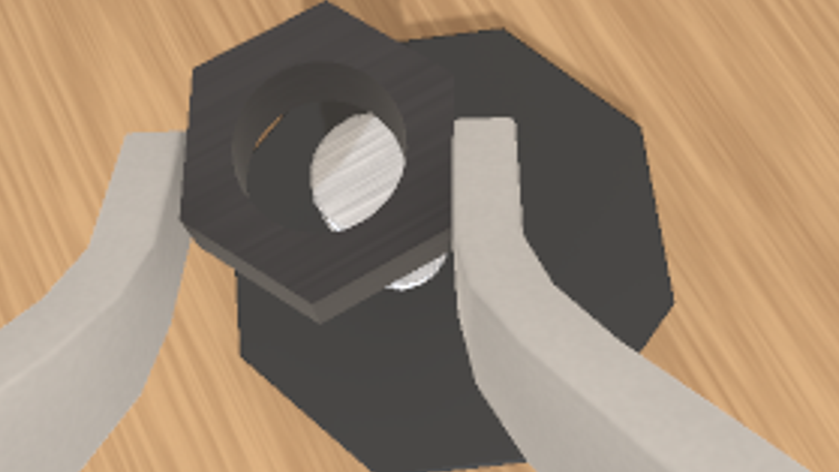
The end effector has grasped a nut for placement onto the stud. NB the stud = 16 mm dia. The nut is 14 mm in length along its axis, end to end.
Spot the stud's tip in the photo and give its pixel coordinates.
(371, 173)
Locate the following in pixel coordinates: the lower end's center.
(326, 178)
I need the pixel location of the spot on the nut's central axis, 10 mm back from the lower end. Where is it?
(321, 154)
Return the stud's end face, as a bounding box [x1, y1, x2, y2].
[313, 117, 428, 231]
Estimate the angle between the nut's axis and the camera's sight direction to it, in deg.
14
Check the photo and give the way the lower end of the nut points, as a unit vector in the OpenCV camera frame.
[0.01, 0.42, 0.91]
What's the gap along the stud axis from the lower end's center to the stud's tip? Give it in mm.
Hard to tell when looking along the axis: about 24 to 43 mm. A side view would help.
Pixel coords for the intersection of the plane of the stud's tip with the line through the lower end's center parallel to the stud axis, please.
(355, 231)
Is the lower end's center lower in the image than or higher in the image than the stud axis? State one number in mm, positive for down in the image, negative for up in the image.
7
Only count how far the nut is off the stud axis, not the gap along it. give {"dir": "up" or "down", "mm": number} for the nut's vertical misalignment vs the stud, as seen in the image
{"dir": "down", "mm": 7}
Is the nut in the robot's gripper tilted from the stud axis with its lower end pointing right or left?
left
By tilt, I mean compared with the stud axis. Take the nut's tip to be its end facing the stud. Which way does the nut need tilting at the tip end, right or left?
Right
